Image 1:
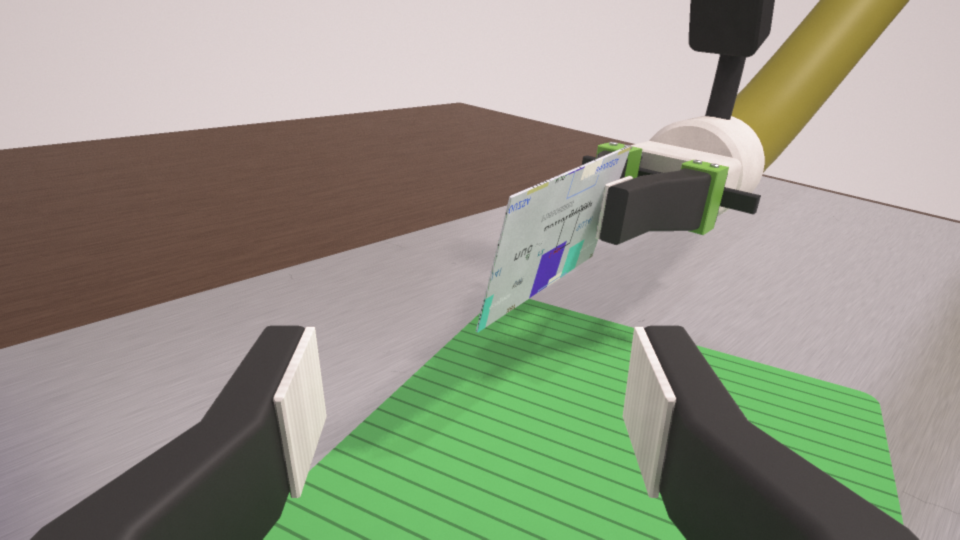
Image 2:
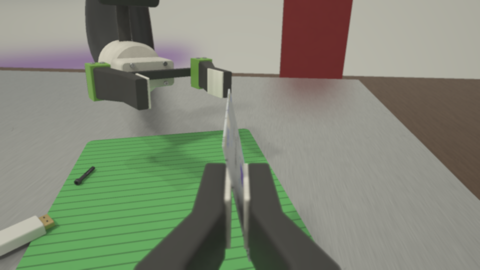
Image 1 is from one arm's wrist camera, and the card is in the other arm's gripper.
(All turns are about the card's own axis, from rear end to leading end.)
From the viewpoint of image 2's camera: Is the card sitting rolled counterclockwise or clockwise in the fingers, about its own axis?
Counterclockwise
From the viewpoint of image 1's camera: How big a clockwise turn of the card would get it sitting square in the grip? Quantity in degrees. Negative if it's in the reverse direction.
-11
